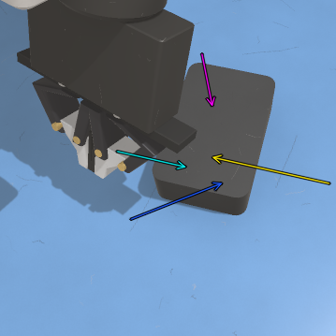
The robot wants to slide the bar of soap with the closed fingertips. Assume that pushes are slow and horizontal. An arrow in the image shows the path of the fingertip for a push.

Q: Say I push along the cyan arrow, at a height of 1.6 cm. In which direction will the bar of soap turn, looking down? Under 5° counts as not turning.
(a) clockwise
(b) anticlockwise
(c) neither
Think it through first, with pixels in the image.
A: The push goes from (117, 151) to (184, 166).
In the image, it goes mostly right.
The center of mass is at (216, 136).
The push's line passes below the center of mass.
Pushing right, below the center of mass, turns it counterclockwise.
Answer: b
